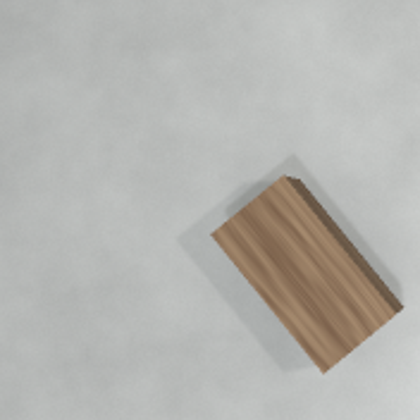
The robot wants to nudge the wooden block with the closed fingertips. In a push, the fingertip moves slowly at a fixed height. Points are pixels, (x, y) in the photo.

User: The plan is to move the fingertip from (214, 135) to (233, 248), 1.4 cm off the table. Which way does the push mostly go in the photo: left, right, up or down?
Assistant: down

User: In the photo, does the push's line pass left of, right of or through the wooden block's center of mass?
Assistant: Left of it

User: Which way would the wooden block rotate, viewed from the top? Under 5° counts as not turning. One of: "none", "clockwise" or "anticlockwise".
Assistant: anticlockwise
